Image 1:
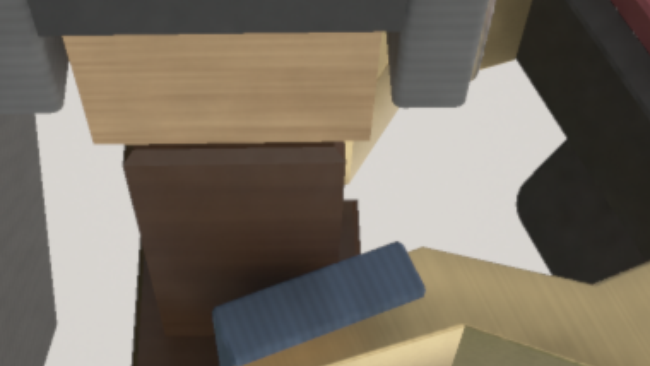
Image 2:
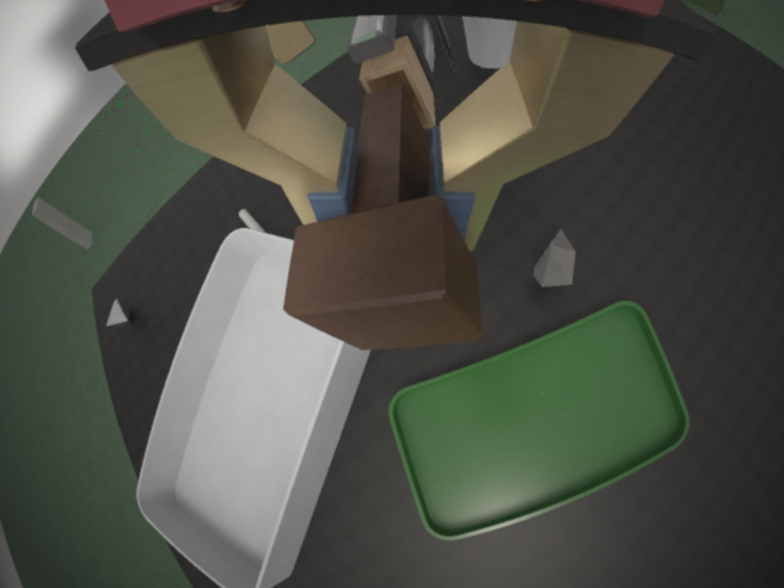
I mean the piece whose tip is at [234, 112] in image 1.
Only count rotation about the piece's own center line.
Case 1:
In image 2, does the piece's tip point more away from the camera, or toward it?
Away
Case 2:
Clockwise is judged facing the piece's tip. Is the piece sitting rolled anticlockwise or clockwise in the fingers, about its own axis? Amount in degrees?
20.8° clockwise
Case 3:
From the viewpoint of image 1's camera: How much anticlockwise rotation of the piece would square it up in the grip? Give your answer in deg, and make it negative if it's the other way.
20.8
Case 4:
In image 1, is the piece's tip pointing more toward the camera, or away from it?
Toward
